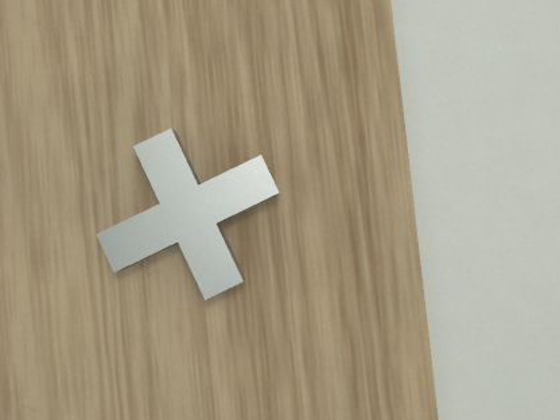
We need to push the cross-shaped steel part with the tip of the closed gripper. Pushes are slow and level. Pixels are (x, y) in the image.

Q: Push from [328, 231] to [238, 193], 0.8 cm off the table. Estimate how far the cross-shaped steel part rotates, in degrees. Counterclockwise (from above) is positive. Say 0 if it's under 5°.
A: 21
